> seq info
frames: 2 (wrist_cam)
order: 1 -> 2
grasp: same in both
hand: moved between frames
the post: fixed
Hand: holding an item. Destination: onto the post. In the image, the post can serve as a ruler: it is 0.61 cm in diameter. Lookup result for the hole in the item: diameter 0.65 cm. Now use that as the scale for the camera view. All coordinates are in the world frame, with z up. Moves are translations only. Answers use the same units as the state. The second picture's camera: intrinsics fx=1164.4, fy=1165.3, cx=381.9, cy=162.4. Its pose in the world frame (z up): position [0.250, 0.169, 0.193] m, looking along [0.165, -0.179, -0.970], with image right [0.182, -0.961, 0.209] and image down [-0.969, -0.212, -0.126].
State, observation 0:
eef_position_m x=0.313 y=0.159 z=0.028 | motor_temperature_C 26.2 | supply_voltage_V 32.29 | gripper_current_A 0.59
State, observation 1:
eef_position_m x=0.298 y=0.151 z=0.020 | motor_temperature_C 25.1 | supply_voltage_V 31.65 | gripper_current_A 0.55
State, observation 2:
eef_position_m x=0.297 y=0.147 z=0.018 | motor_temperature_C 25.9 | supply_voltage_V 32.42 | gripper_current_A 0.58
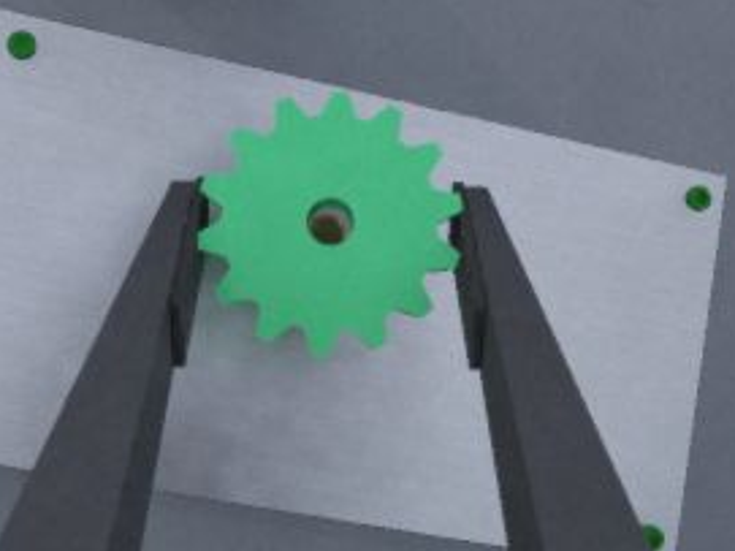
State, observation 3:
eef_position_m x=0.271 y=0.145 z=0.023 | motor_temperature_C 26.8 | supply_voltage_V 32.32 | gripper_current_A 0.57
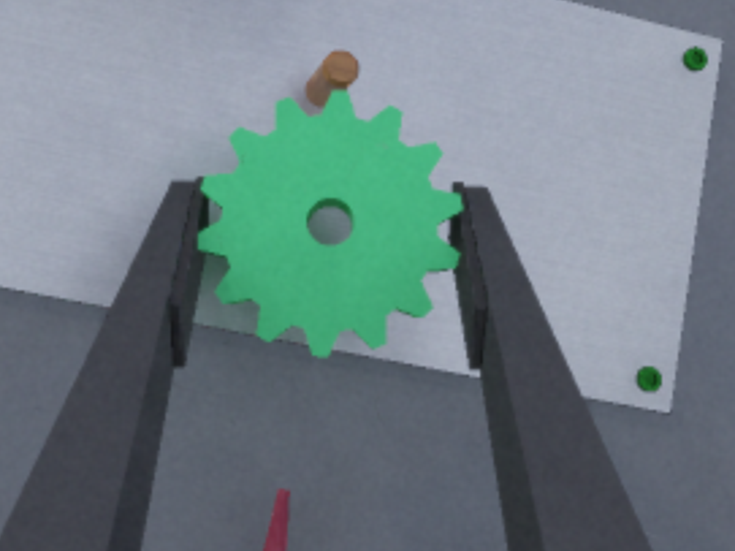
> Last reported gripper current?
0.57 A
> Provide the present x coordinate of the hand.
0.271 m
